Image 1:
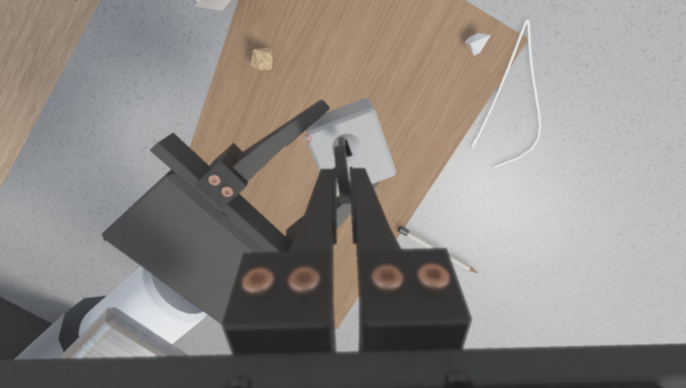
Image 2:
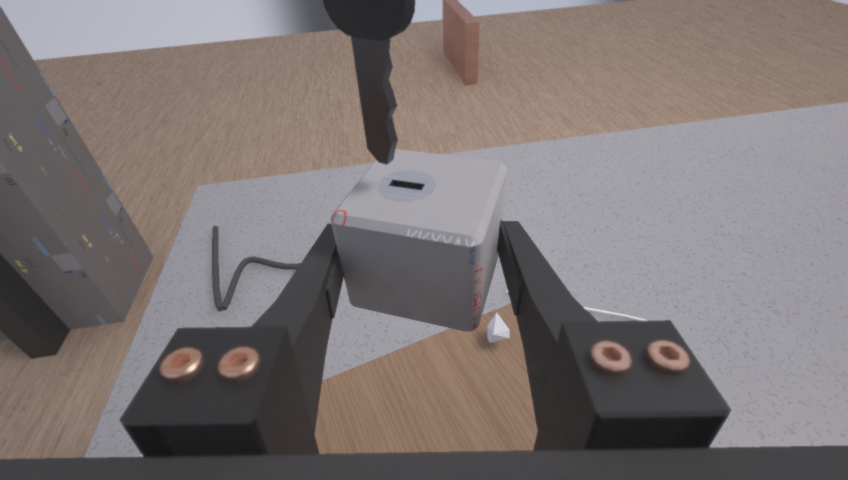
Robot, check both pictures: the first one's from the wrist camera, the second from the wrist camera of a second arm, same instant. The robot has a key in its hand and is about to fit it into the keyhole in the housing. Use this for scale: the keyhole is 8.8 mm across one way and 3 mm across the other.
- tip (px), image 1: (342, 144)
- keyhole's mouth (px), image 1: (346, 148)
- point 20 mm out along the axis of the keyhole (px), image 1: (347, 162)
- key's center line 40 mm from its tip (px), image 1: (343, 176)
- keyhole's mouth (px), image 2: (406, 185)
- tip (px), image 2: (385, 161)
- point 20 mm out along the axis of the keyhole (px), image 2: (400, 108)
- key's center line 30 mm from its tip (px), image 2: (370, 27)
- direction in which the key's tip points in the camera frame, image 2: [0.05, 0.77, 0.64]
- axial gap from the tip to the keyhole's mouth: 6.5 mm
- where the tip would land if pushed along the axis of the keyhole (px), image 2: (388, 184)
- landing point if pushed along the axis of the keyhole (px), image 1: (342, 140)
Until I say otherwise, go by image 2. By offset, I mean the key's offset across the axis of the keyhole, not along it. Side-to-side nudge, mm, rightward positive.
4.5 mm
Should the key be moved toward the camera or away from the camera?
toward the camera
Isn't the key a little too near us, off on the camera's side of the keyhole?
No
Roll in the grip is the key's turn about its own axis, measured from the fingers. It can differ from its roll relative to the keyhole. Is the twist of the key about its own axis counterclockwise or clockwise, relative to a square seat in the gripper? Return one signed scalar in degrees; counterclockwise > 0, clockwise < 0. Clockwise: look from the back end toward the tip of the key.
6
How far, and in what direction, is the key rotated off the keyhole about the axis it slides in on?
14 degrees clockwise
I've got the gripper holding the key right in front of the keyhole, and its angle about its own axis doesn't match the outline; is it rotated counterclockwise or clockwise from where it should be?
It's rotated 14° clockwise from where it should be.
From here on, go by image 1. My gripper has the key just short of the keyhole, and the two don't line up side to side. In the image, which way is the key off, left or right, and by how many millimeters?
Left, 2.1 mm
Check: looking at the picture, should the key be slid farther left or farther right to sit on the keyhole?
Farther right
